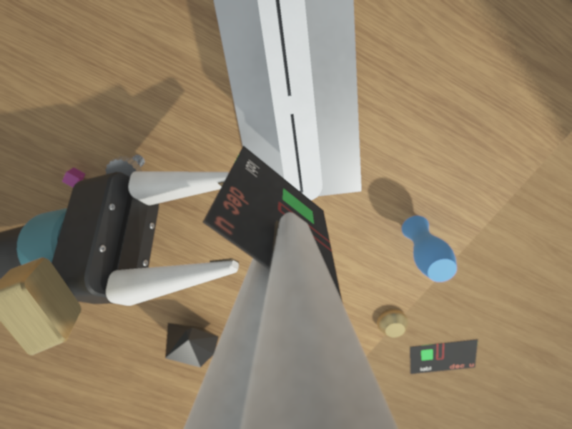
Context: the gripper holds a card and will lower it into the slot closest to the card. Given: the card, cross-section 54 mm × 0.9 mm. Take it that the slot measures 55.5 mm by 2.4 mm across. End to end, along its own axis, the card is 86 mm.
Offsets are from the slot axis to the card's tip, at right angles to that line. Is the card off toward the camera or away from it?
toward
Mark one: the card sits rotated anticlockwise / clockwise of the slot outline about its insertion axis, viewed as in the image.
anticlockwise
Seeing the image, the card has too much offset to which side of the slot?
The left
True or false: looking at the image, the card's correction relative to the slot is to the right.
True
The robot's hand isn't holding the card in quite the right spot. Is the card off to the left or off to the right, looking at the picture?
It's off to the left.
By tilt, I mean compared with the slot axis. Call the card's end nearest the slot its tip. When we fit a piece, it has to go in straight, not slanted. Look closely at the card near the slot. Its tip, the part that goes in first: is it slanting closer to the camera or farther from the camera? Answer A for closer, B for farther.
B
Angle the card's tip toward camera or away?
toward
